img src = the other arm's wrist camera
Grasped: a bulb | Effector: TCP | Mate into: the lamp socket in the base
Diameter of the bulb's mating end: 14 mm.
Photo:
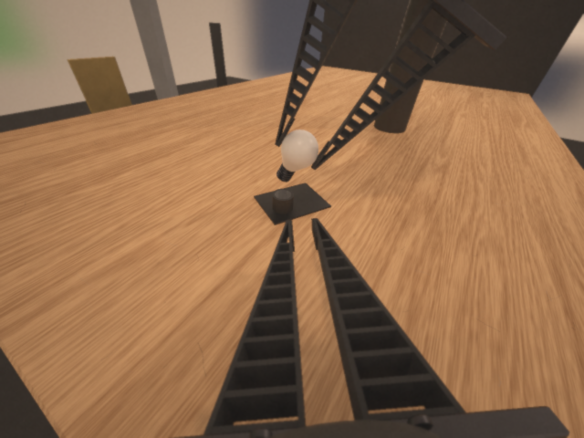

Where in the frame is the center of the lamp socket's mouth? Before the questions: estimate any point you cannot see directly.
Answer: [283, 194]
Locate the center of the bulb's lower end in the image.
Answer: [283, 176]
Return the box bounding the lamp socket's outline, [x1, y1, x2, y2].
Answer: [274, 189, 291, 199]
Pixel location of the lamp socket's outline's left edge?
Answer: [274, 194]
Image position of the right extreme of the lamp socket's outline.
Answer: [291, 194]
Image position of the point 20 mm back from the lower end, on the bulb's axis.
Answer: [293, 160]
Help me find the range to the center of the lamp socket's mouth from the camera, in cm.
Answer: 22.2 cm
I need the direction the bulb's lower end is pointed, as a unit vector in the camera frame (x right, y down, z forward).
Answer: [-0.45, 0.56, 0.70]
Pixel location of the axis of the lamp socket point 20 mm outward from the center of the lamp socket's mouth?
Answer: [283, 175]
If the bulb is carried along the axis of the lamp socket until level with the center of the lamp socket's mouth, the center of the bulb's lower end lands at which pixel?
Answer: [282, 191]
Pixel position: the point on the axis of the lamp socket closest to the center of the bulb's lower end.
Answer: [283, 179]
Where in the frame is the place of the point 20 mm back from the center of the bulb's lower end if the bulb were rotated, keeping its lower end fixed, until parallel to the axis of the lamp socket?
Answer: [283, 155]
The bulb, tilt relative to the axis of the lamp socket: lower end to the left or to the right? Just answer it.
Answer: Left
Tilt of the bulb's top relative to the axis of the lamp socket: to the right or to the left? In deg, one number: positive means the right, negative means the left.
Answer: 24
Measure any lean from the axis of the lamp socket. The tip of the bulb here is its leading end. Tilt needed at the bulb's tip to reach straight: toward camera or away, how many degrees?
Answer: Toward, 12°
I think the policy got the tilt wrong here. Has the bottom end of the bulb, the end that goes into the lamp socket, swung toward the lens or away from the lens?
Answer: away
